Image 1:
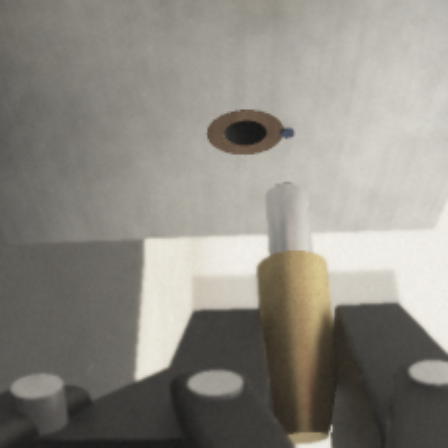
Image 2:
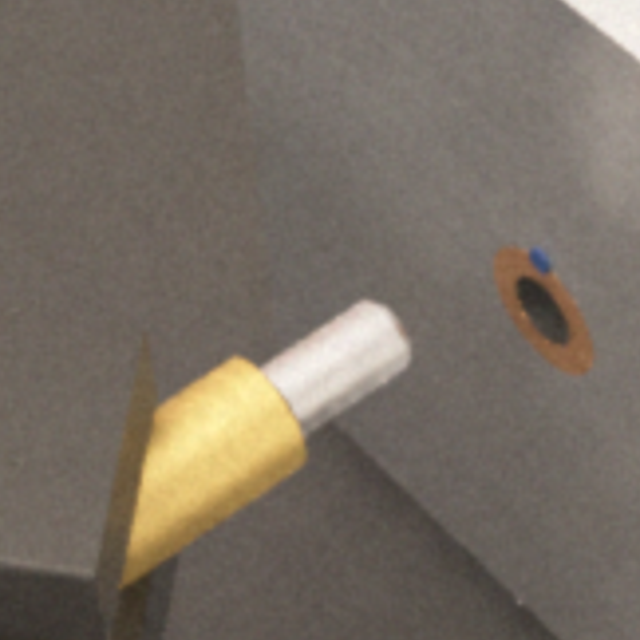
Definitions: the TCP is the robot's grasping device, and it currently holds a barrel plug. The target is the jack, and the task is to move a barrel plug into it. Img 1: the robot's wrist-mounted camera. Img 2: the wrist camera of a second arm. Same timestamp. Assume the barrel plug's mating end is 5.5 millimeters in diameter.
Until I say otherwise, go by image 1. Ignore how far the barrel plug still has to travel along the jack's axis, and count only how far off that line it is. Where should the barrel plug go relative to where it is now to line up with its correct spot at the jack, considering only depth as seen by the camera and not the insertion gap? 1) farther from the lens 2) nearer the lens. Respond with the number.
1

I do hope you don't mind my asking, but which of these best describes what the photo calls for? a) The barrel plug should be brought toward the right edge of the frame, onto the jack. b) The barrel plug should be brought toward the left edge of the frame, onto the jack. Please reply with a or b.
b

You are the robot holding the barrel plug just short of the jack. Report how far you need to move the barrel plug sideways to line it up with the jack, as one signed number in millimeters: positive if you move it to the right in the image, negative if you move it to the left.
-5 mm

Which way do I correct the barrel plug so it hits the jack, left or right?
left
